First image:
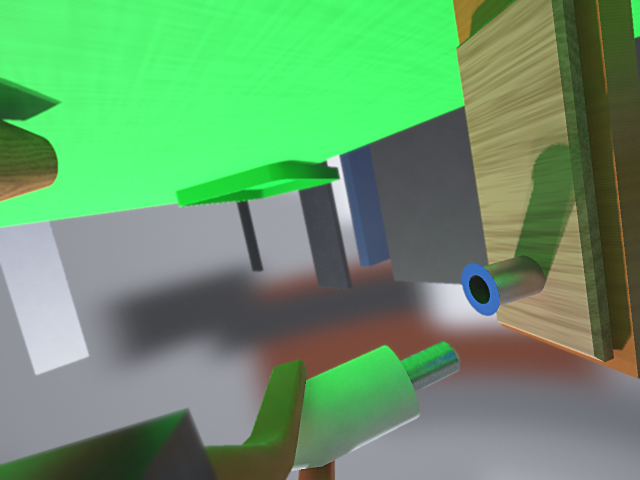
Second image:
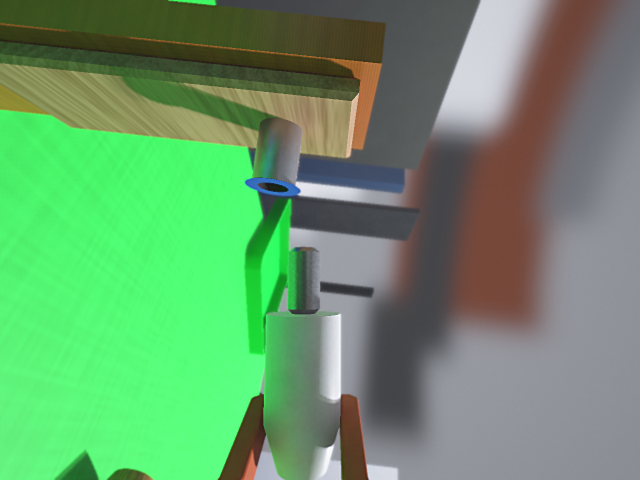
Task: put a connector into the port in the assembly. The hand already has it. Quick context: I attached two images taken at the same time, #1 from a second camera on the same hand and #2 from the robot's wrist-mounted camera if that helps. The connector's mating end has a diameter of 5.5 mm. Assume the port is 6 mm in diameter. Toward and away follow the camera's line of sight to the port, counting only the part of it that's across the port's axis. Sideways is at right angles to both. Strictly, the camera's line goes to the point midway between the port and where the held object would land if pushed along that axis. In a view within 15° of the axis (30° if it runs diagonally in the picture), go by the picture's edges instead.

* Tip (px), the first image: [453, 354]
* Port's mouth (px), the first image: [479, 289]
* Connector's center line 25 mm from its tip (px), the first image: [324, 416]
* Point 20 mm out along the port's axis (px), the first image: [389, 316]
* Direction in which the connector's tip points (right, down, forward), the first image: [0.92, -0.33, 0.22]
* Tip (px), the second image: [304, 248]
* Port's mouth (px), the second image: [273, 187]
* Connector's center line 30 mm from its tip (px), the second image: [302, 434]
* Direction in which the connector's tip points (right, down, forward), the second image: [0.00, -0.99, 0.12]
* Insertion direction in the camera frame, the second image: [0.11, -0.98, 0.13]
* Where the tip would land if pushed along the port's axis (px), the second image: [312, 182]
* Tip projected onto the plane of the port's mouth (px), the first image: [506, 336]
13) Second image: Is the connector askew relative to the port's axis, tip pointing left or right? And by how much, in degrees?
Left, 7 degrees
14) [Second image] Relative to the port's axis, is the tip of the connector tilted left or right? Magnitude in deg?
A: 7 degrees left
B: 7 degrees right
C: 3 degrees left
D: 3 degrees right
A
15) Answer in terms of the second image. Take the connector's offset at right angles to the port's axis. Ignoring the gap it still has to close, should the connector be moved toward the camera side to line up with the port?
No
